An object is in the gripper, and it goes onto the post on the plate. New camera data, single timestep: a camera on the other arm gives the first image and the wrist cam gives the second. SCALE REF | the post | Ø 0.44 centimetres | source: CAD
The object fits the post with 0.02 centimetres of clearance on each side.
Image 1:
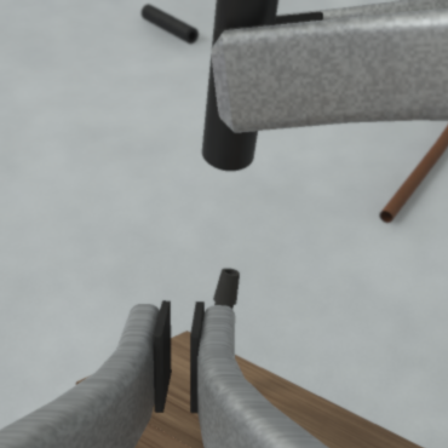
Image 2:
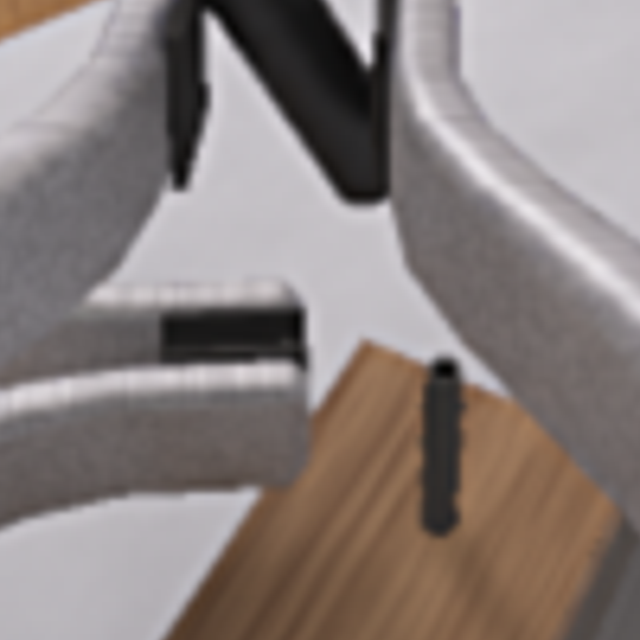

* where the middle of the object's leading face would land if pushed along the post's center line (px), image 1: [204, 279]
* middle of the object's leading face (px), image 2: [379, 172]
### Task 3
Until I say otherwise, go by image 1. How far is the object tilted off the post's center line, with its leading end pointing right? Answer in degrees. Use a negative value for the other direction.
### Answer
2
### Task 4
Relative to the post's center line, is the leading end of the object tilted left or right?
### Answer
right
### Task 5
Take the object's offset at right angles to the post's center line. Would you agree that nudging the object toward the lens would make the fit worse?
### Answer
Yes
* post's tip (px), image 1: [230, 271]
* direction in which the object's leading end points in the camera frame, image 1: [-0.13, 0.65, 0.75]
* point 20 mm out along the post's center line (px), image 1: [252, 166]
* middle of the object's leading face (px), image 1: [227, 155]
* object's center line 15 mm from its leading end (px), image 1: [237, 78]
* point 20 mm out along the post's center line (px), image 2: [450, 226]
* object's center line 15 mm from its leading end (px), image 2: [302, 56]
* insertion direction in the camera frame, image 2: [-0.03, 0.79, 0.62]
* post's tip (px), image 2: [444, 369]
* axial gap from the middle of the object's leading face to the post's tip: 22.7 mm
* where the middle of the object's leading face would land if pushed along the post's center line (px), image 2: [379, 336]
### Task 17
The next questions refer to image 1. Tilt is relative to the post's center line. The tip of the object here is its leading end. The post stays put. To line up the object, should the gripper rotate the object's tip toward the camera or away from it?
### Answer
Rotate the tip 25° toward the camera.
